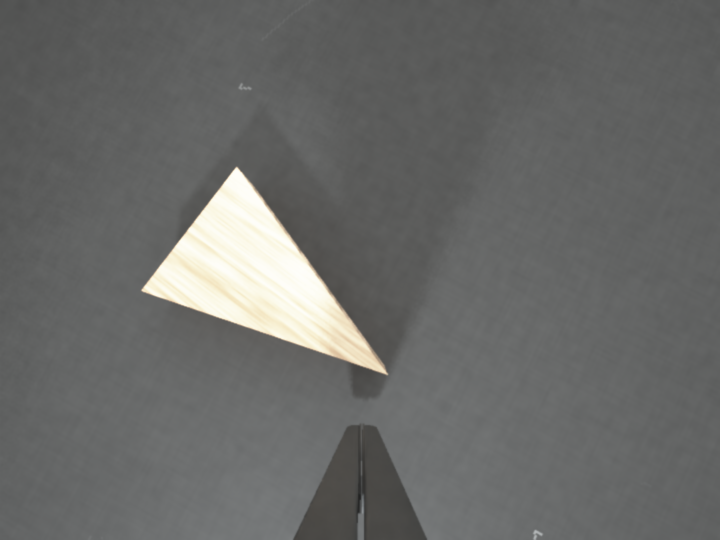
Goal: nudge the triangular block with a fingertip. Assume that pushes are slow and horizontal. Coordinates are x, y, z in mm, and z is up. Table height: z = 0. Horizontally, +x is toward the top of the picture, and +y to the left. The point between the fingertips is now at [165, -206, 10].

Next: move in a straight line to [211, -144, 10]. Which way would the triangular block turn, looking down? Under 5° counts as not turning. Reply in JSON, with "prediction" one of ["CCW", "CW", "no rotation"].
{"prediction": "CW"}

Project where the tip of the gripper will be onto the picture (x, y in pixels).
[178, 290]

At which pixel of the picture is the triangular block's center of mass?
[262, 278]
